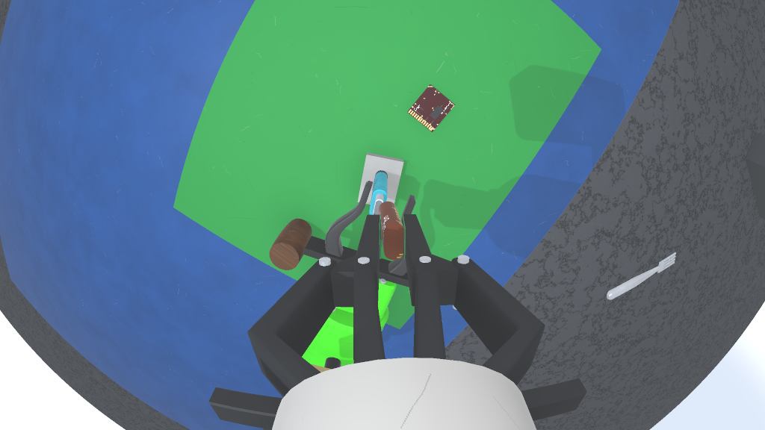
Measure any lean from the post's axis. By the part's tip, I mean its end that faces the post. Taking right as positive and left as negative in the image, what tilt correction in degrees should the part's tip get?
6.7°
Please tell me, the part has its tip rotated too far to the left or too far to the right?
Too far to the left.
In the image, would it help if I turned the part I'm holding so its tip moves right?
Yes
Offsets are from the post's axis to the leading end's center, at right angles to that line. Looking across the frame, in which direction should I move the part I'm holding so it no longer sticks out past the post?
To the left.
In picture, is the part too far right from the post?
Yes
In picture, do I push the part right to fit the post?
No
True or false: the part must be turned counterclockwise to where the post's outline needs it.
False
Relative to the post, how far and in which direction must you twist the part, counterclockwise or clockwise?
Twist it 12.2° clockwise.
